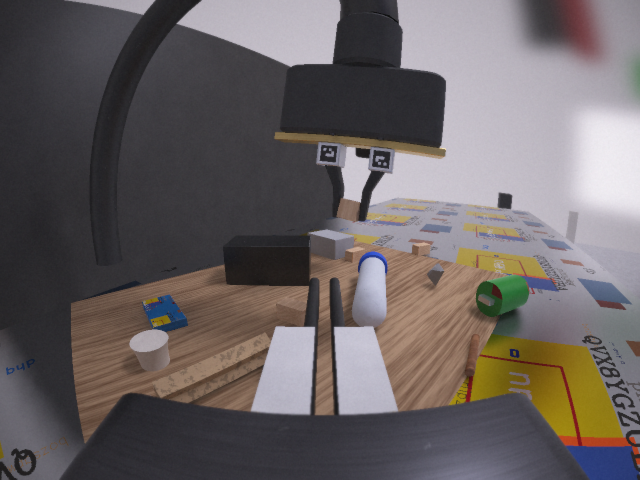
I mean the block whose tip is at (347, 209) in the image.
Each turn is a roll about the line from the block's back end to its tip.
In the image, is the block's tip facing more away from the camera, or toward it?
toward
